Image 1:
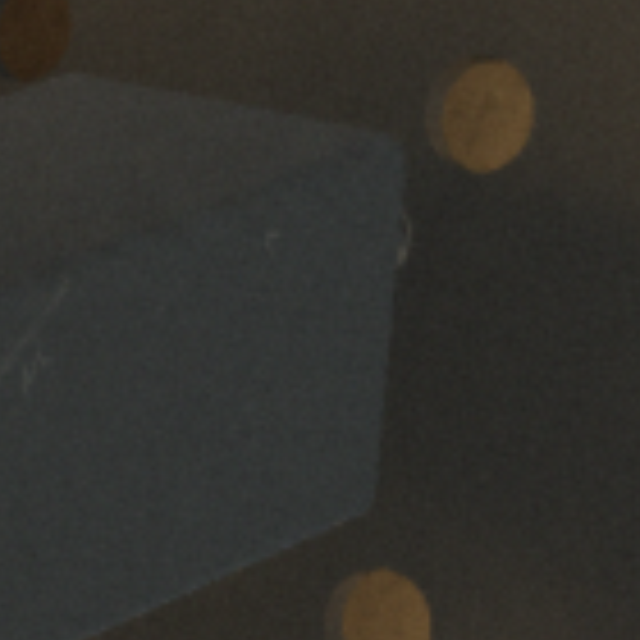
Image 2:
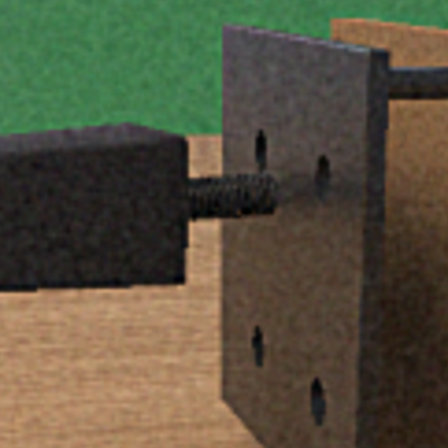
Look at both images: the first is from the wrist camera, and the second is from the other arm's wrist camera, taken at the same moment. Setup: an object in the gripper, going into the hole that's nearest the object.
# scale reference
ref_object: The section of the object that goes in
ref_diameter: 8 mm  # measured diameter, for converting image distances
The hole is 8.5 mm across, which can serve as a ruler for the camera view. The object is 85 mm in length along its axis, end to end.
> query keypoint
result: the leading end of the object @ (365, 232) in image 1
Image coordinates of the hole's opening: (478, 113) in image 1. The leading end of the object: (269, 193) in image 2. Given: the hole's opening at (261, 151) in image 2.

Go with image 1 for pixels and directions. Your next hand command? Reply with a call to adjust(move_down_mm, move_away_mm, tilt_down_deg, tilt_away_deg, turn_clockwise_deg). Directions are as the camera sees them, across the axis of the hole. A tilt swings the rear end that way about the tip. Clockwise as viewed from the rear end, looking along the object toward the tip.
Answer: adjust(-10.3, -6.1, -14, 1, 0)
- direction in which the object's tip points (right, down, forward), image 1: [0.33, -0.24, 0.91]
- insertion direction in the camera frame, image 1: [0.30, 0.00, 0.95]
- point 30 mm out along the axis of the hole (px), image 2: (103, 156)
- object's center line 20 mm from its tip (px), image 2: (172, 200)
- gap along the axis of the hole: 1 mm
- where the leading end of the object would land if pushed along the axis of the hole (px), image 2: (275, 193)
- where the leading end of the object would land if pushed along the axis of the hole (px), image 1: (370, 233)
